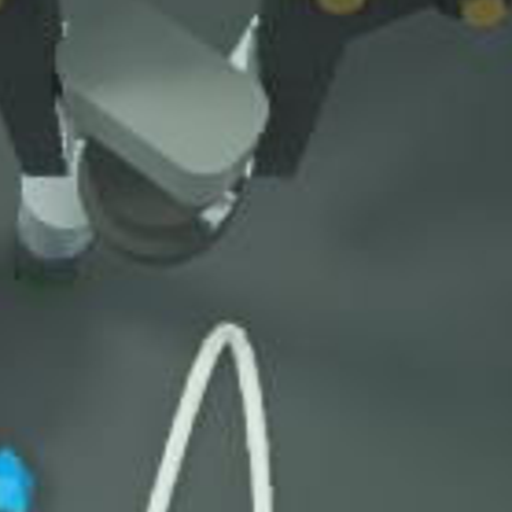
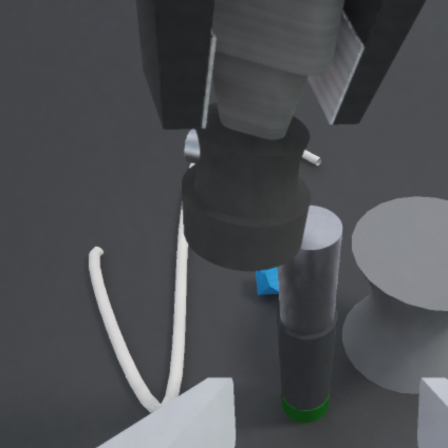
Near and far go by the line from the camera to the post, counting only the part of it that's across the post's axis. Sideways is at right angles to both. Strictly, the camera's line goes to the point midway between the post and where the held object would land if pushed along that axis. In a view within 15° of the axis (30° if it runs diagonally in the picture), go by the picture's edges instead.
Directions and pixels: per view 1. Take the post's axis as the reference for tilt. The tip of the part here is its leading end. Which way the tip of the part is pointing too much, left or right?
It points too much to the right.

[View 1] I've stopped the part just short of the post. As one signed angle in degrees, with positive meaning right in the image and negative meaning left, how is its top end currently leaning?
-9°

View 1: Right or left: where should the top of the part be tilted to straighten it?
right

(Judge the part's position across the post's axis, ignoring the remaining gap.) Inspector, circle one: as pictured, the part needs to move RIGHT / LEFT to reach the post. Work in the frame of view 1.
Left

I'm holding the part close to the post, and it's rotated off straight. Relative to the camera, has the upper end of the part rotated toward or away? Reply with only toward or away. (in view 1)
toward
